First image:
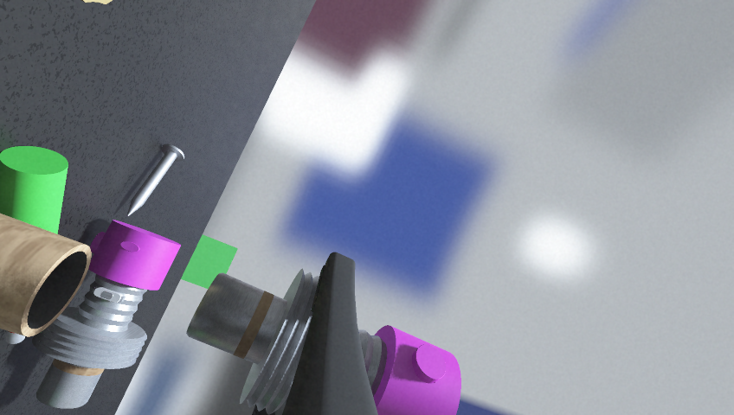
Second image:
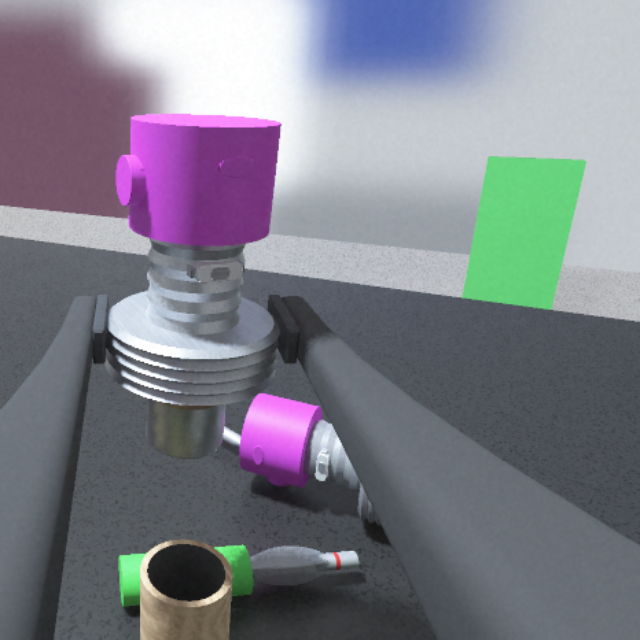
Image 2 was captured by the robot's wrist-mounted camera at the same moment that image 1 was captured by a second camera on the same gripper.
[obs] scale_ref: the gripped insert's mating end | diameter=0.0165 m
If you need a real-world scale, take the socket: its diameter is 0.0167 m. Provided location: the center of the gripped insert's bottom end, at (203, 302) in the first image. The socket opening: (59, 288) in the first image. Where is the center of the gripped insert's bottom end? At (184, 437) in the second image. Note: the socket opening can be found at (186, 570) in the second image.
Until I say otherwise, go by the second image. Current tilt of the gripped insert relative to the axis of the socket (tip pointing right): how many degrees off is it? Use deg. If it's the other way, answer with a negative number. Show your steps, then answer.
Tip at (184, 437)
50 mm back along its center line: (199, 209)
If it were straight, that would be at (190, 206)
The difference has a component of 9.0 px right
At about 5.36 px/mm, that's 9.0 / 5.36 = 1.7 mm
Its back end leans asin(1.7 / 50) = 2° that way, so its tip points left
Final answer: -2

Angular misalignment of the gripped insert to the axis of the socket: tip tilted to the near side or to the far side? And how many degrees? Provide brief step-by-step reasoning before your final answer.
Tip at (184, 437)
50 mm back along its center line: (199, 209)
If it were straight, that would be at (190, 206)
The difference has a component of 2.0 px to the near side
At about 0.92 px/mm, that's 2.0 / 0.92 = 2.2 mm
Its back end leans asin(2.2 / 50) = 3° that way, so its tip points to the far side
Final answer: far side, 3 degrees

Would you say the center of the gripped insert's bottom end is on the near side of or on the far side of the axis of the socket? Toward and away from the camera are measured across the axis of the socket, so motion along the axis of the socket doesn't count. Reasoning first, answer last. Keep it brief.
The second image: tip at (184, 437), socket at (186, 570)
The first image: tip at (203, 302), socket at (59, 288)
Let g be the gap along the axis, d the offset away from the second image's camera, and s the offset to the right in the second image
s ≈ -1.3 mm
In the second image it looks 26.6 mm out along the axis: 0.74 g + 0.67 d = 26.6
In the first image it looks -7.4 mm across the axis (down is positive): -0.61 d + 0.79 s = -7.4
Solving: g = 26.5 mm, d = 10.4 mm
Final answer: far side
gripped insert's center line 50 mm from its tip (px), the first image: (382, 377)
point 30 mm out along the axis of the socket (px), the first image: (202, 337)
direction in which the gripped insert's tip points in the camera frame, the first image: [-0.88, -0.44, -0.17]
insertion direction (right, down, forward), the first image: [-0.89, -0.40, -0.20]
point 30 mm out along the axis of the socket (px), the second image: (189, 449)
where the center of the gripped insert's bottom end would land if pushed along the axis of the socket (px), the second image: (181, 537)
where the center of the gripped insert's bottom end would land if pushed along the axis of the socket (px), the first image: (91, 262)
